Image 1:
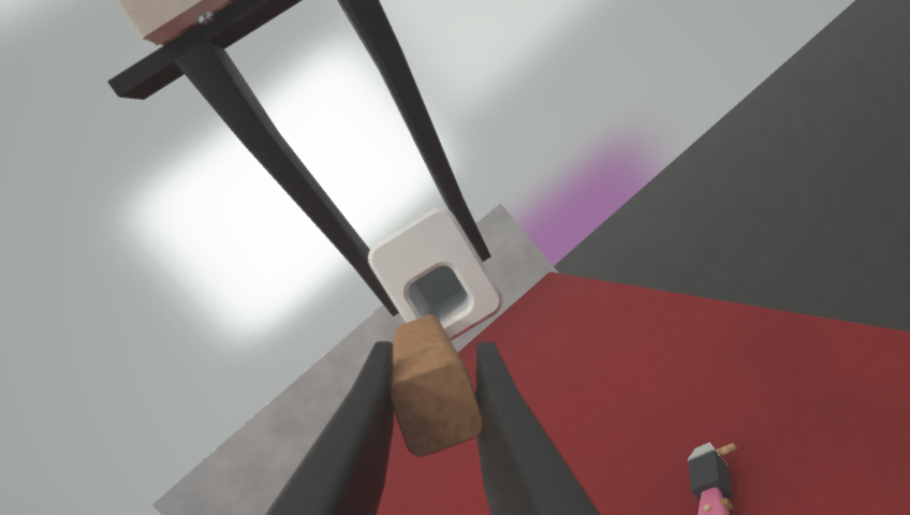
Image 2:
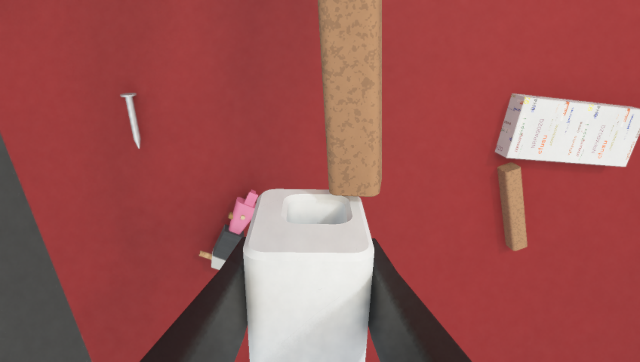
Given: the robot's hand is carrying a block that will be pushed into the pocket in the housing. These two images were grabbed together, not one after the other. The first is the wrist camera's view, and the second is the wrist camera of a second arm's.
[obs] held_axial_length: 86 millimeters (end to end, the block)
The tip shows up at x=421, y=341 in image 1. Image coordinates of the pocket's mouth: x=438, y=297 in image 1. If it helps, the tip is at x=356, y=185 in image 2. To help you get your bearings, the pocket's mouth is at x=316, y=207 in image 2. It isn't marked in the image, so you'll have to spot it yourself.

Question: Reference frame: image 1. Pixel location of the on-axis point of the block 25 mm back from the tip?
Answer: x=424, y=354

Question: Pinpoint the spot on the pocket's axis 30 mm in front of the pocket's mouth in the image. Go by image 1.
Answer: x=440, y=312

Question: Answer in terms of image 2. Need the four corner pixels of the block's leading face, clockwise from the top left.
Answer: x=335, y=175, x=382, y=176, x=378, y=197, x=327, y=196

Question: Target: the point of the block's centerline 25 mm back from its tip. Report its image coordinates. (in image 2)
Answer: x=353, y=107

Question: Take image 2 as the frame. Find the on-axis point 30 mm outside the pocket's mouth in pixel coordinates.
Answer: x=318, y=107

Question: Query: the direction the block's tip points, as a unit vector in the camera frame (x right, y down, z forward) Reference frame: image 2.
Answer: [0.07, 0.90, 0.42]

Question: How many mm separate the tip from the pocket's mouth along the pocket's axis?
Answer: 3 mm

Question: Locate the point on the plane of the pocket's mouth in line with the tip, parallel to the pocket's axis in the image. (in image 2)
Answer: x=355, y=195

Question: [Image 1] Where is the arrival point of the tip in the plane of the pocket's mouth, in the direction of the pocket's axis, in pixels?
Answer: x=422, y=339

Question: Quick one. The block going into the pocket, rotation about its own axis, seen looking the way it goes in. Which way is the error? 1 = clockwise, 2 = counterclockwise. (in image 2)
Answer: 1

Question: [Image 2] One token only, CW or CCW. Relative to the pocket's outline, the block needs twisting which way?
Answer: CCW

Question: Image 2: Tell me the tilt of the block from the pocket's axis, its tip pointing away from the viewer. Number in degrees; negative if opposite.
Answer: 3

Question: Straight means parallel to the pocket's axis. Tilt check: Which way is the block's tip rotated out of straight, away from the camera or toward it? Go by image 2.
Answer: The tip is rotated 3° away from the camera.

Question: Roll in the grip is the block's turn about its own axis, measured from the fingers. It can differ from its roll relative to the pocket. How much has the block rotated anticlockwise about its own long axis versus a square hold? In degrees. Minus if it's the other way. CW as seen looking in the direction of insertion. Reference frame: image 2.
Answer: 19

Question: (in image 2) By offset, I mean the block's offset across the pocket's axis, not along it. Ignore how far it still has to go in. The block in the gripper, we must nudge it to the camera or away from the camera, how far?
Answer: To the camera, 10 mm.
